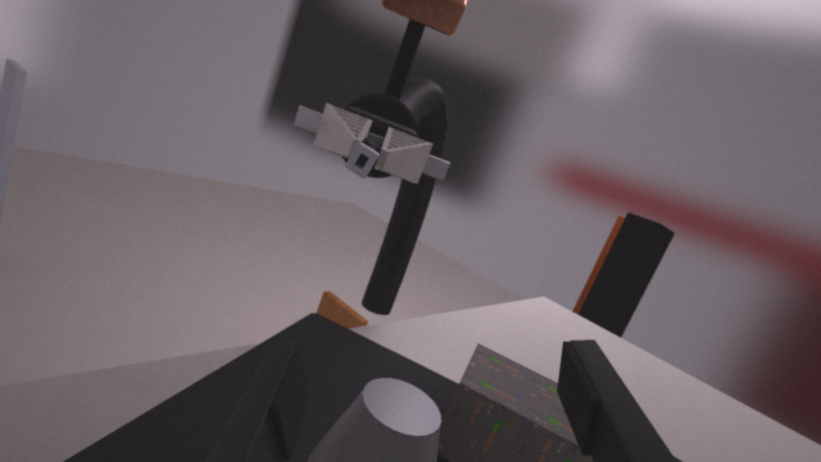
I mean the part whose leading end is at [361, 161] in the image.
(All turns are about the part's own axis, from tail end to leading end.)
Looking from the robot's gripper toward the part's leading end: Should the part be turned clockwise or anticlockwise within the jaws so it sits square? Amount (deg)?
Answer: 12° clockwise
